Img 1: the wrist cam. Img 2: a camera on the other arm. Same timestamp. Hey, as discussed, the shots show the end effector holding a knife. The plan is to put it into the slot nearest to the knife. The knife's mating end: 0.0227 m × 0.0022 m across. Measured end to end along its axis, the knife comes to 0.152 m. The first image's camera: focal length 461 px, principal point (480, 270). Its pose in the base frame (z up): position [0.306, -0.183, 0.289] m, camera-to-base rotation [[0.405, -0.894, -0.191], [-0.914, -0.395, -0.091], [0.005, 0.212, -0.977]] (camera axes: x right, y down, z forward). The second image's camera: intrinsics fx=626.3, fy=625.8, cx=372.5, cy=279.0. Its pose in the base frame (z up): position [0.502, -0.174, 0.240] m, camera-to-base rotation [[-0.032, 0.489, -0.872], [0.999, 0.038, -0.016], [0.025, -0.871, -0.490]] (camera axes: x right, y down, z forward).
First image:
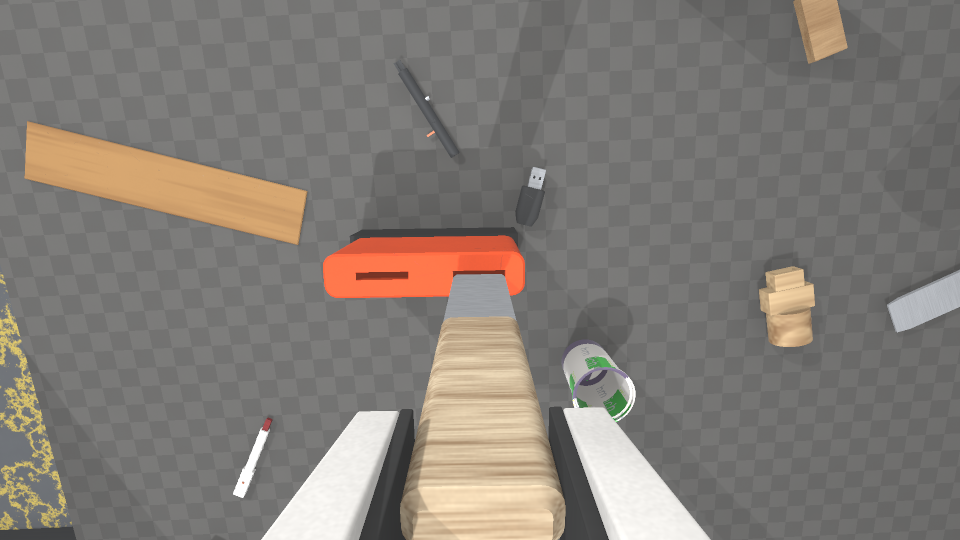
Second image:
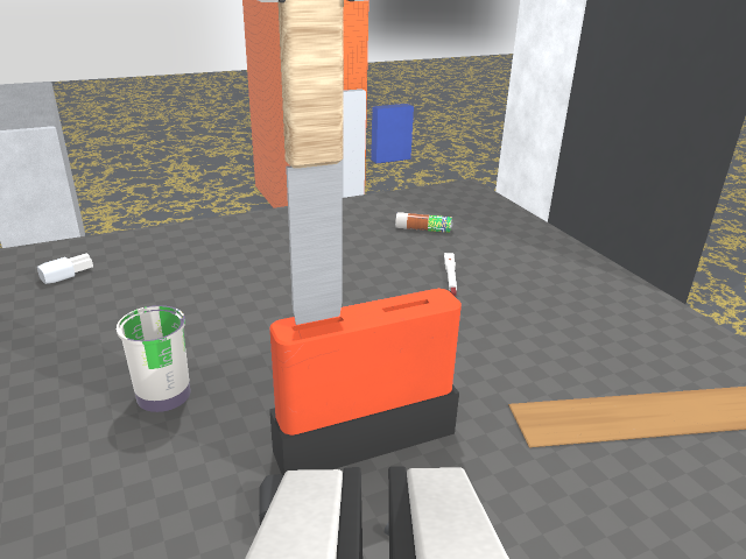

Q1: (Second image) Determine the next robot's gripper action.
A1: It's lined up and straight, so slide it straight in.
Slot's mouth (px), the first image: (479, 274)
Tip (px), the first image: (479, 275)
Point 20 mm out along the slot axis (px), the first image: (479, 285)
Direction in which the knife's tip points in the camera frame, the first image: [-0.01, -0.21, 0.98]
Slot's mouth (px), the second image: (317, 323)
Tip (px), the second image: (317, 319)
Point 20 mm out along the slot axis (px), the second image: (317, 285)
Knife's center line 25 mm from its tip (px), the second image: (316, 271)
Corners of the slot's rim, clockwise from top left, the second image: (291, 326), (341, 316), (344, 320), (293, 331)
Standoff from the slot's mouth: 2 mm
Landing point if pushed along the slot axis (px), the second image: (317, 323)
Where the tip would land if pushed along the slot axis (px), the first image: (479, 274)
